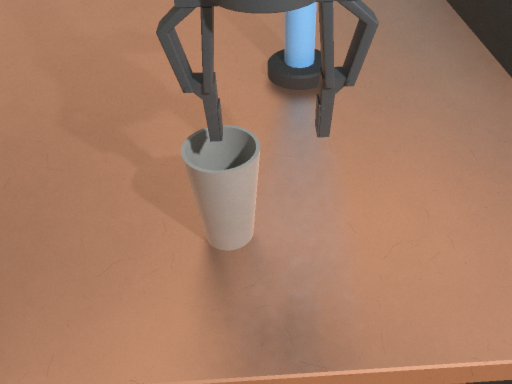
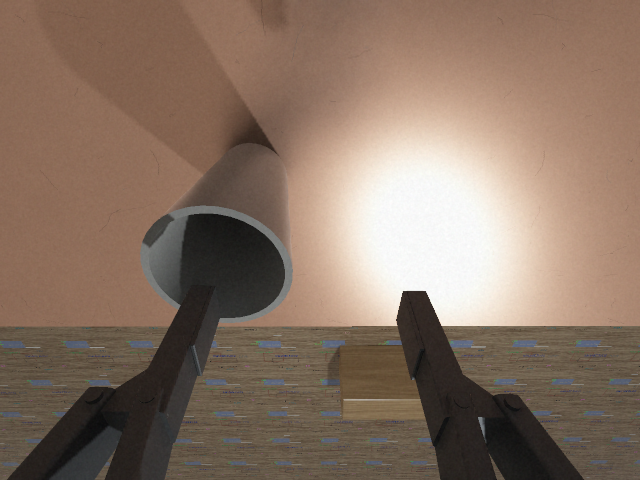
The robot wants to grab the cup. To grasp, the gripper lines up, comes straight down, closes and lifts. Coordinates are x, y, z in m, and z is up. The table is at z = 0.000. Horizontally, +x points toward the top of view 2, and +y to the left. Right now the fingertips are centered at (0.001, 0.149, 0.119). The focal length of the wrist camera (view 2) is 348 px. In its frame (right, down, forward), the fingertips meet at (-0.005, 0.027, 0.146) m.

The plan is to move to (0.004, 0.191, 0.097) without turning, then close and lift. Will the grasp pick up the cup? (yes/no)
yes

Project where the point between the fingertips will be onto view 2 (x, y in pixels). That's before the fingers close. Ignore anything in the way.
(220, 265)
